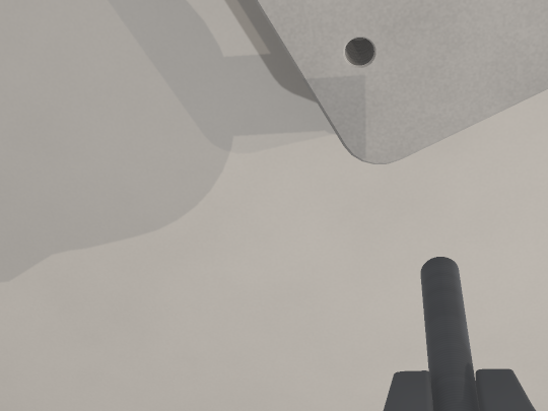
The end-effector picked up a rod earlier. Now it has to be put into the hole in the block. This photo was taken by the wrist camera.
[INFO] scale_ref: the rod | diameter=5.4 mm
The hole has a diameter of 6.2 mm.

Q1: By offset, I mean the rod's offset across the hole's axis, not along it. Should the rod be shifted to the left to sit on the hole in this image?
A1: Yes

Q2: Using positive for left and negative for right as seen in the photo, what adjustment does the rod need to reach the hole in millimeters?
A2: +10.1 mm

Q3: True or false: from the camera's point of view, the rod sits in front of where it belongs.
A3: True

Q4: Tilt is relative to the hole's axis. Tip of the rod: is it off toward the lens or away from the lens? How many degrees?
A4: Away from the lens, 4°

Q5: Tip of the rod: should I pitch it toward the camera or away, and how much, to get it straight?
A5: Toward, 4°
